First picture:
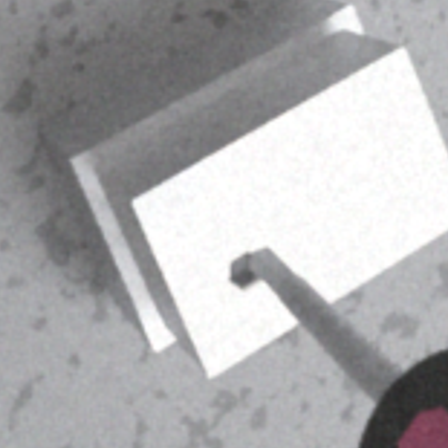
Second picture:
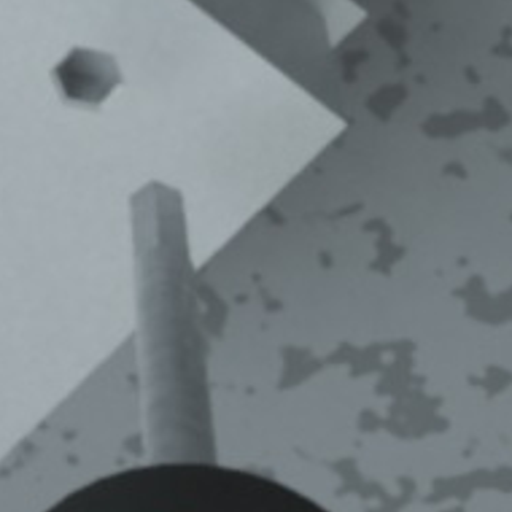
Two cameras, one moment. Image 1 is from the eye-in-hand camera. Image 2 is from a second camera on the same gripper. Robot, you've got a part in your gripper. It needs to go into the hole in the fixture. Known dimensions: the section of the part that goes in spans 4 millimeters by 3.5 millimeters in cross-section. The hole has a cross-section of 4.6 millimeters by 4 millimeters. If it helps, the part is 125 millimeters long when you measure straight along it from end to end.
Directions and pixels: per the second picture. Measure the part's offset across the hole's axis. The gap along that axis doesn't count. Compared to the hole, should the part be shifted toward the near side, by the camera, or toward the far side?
Toward the near side, 4 mm.
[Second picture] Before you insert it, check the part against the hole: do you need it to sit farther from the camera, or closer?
Closer
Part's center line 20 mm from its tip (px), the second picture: [170, 351]
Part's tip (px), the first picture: [262, 260]
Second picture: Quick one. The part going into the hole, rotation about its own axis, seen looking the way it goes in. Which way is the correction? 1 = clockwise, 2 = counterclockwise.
2
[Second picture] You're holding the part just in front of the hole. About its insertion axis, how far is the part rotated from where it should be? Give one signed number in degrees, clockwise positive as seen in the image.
+12°
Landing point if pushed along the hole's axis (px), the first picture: [227, 233]
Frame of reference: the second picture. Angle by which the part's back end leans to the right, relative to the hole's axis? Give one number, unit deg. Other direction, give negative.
1
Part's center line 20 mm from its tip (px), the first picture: [327, 325]
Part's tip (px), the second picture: [157, 205]
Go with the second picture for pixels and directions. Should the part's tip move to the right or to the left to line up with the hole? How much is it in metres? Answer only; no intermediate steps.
0.004 m left
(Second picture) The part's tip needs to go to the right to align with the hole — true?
No
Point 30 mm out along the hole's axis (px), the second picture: [89, 298]
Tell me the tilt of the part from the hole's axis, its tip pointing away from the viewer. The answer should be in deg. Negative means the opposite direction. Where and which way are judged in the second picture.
3
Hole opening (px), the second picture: [87, 79]
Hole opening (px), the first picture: [246, 271]
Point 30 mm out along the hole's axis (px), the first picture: [349, 355]
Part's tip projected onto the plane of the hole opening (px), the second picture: [153, 125]
